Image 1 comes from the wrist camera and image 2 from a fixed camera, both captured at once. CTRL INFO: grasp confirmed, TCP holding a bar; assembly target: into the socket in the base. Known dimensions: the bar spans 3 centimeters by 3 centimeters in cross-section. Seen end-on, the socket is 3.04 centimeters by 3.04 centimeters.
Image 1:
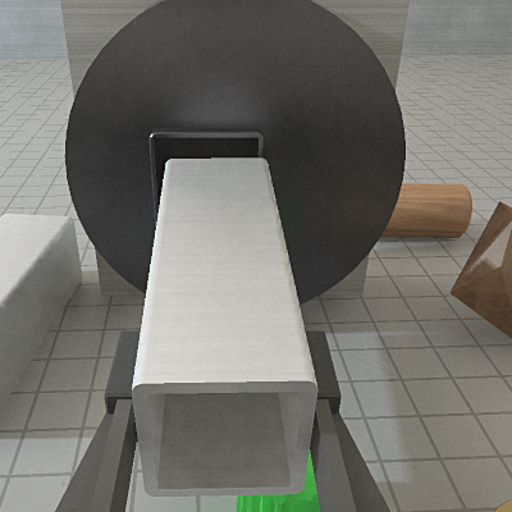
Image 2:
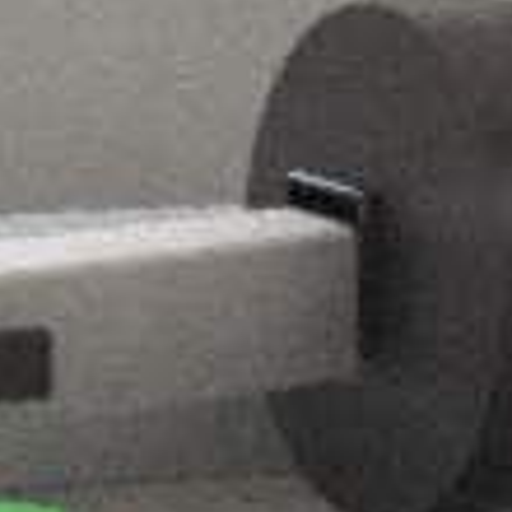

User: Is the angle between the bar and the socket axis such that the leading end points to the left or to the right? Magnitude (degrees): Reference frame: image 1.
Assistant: 1 deg left

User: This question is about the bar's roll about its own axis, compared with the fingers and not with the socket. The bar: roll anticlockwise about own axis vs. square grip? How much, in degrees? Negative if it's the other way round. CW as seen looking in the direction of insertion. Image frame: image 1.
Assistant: 0

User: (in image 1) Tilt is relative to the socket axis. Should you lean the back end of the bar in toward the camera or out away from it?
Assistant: toward

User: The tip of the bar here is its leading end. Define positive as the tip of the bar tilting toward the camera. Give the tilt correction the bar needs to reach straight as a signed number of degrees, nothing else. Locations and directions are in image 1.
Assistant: -4

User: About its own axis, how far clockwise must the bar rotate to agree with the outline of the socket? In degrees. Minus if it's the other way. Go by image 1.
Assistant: 0

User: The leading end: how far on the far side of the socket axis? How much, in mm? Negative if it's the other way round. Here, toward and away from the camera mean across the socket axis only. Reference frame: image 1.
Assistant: 4.8

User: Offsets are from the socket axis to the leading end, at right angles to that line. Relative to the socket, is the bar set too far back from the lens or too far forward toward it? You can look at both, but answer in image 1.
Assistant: Too far back from the lens, 4.8 mm.
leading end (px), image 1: (217, 205)
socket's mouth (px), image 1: (207, 187)
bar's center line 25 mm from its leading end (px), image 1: (218, 247)
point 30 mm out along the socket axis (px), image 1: (204, 229)
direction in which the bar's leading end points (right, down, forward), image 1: [-0.02, -0.60, 0.80]
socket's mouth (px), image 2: (319, 263)
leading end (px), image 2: (318, 290)
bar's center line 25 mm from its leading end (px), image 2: (206, 306)
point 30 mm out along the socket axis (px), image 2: (184, 270)
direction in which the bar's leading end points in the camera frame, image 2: [0.83, -0.08, 0.55]
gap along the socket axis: 1.6 mm
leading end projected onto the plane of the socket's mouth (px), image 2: (325, 290)
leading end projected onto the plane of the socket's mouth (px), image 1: (217, 203)
